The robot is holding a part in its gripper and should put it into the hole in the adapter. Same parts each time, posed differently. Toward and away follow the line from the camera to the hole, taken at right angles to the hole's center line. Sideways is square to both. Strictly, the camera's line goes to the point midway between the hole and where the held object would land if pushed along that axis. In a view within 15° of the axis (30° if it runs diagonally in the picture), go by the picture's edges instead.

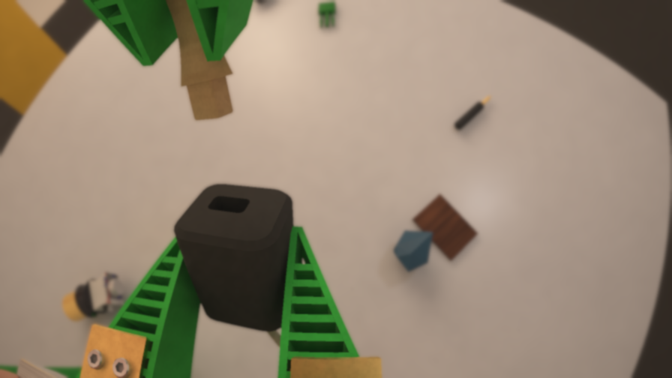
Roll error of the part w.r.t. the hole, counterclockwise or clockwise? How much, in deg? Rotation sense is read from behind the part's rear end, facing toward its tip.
Clockwise, 20.0 deg
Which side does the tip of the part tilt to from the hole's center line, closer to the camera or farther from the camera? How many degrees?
Closer, 8.4 deg
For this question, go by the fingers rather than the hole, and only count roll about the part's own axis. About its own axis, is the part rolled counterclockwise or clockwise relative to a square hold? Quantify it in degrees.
Clockwise, 20.4 deg

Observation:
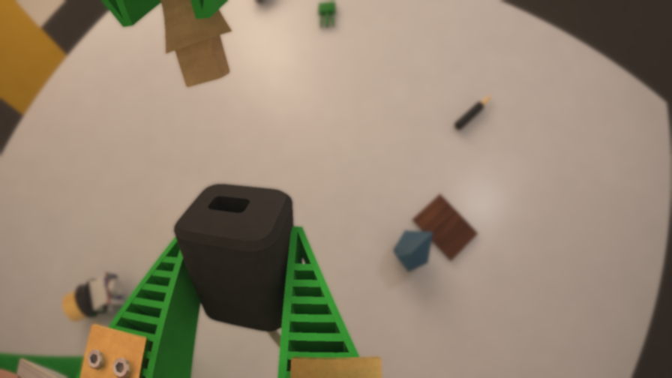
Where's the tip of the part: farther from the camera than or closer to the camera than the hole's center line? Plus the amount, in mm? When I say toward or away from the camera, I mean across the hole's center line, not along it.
Closer, 1.8 mm
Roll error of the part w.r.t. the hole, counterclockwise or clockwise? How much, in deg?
Clockwise, 0.2 deg

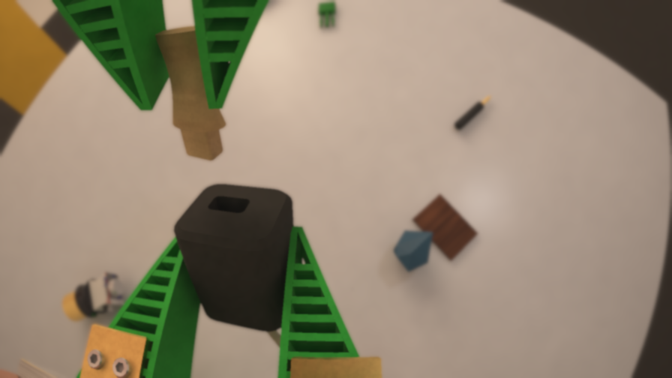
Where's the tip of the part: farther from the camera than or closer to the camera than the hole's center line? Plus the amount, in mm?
Farther, 4.0 mm
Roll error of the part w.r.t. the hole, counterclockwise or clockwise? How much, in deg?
Clockwise, 12.4 deg
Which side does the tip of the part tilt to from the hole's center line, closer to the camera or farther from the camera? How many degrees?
Farther, 6.0 deg
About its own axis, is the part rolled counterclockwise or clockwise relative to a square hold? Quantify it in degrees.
Clockwise, 26.2 deg

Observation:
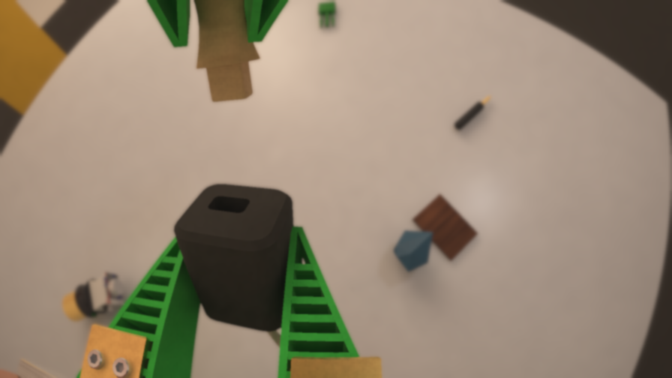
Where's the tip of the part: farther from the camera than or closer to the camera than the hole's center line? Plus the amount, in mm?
Farther, 3.5 mm
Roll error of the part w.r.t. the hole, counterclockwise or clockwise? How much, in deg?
Clockwise, 0.6 deg
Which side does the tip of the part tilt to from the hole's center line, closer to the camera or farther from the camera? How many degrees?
Closer, 2.3 deg

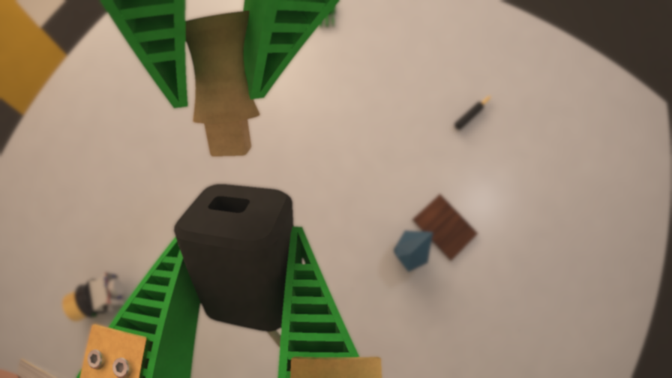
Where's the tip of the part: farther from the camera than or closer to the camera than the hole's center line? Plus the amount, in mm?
Closer, 1.7 mm
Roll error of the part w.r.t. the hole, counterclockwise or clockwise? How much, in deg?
Counterclockwise, 4.0 deg
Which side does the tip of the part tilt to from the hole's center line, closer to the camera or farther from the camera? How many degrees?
Closer, 2.6 deg
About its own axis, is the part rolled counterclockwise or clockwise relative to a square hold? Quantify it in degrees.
Clockwise, 30.5 deg

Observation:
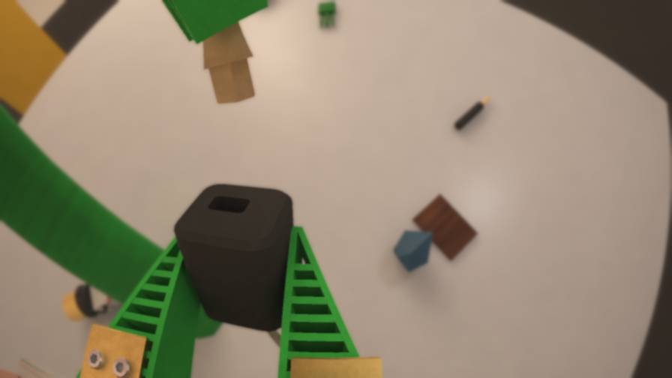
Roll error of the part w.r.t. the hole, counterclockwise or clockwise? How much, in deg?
Clockwise, 30.6 deg
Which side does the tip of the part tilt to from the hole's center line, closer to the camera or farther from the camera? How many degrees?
Closer, 7.9 deg

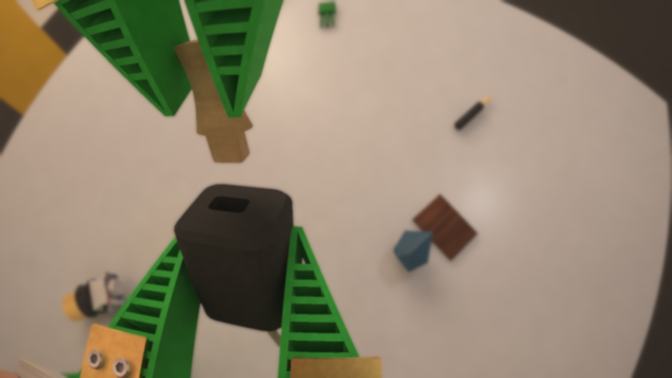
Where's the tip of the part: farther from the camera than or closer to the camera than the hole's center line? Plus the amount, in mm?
Farther, 4.4 mm
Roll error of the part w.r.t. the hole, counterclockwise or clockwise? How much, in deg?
Clockwise, 5.1 deg
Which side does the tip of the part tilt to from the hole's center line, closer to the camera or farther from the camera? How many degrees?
Farther, 1.6 deg
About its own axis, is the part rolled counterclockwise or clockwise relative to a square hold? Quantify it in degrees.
Clockwise, 4.5 deg

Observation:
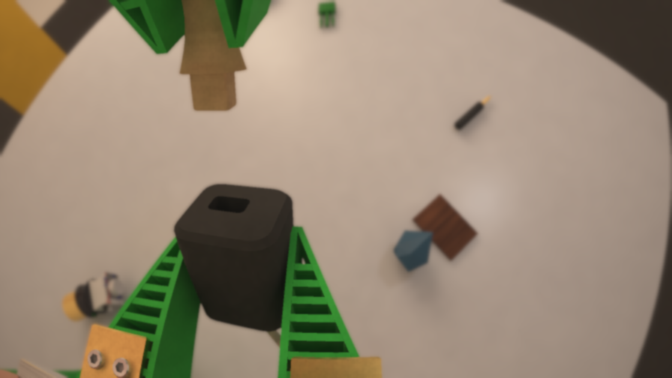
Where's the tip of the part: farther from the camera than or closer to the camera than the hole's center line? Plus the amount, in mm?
0.0 mm
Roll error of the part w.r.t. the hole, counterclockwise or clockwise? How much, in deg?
0.0 deg
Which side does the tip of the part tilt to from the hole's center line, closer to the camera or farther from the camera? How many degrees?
0.0 deg
